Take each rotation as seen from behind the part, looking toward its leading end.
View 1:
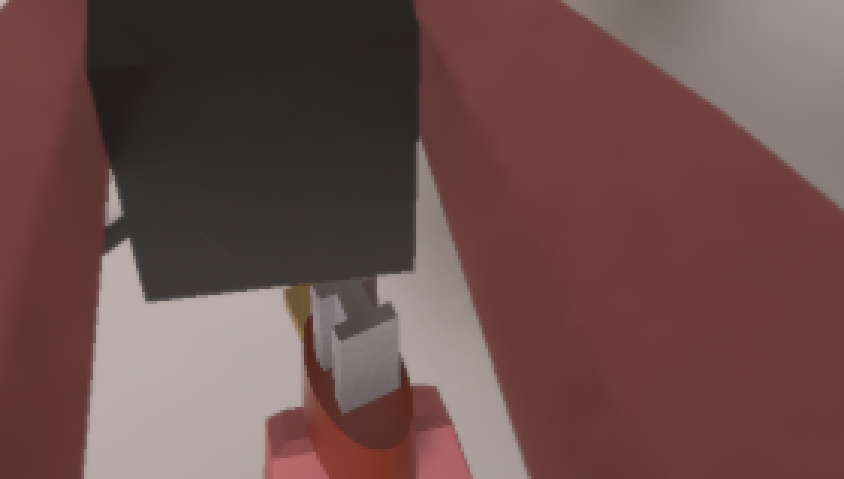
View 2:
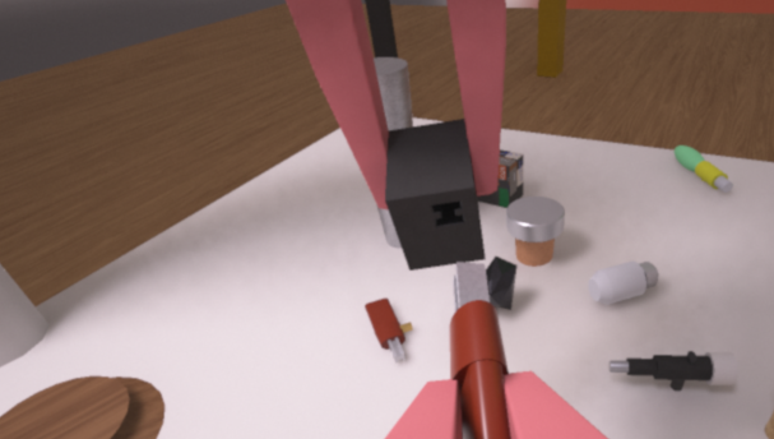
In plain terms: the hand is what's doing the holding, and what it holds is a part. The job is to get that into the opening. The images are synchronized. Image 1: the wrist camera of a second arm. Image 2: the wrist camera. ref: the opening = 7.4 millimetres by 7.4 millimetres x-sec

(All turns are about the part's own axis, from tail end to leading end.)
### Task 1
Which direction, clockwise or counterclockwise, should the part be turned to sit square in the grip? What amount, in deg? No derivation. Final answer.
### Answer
13° counterclockwise
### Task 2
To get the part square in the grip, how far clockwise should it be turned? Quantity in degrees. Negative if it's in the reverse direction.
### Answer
-13
